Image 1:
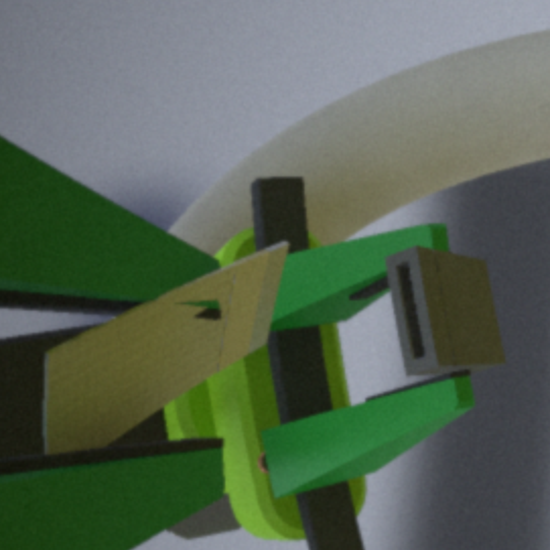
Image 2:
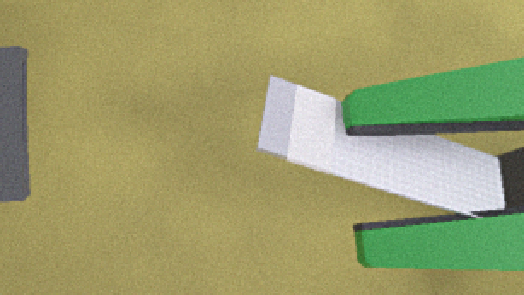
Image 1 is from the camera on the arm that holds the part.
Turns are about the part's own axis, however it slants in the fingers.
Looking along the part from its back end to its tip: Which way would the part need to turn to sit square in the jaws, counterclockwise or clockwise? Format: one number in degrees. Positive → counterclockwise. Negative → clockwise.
+29
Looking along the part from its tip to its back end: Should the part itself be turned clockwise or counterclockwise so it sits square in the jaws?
Clockwise
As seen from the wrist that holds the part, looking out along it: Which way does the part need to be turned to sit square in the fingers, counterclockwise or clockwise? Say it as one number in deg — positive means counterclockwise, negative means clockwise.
+29
